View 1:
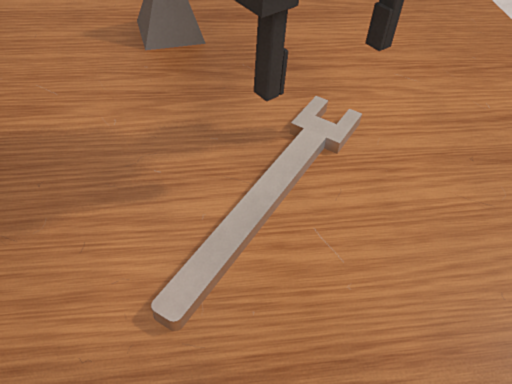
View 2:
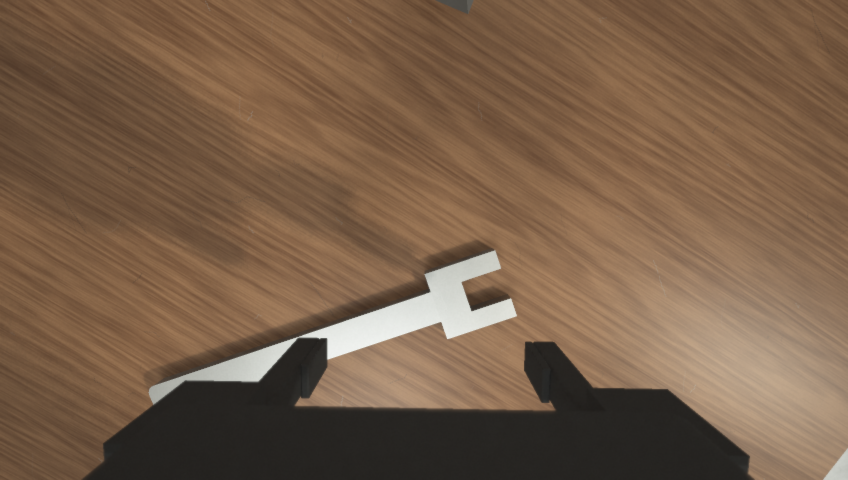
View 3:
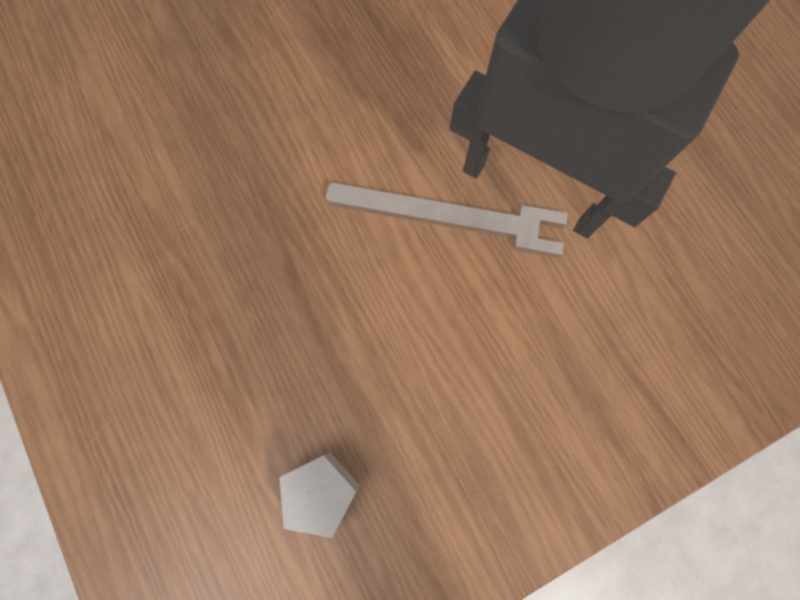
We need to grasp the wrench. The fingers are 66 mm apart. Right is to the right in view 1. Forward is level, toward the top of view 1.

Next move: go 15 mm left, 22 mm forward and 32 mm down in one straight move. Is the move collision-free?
Yes
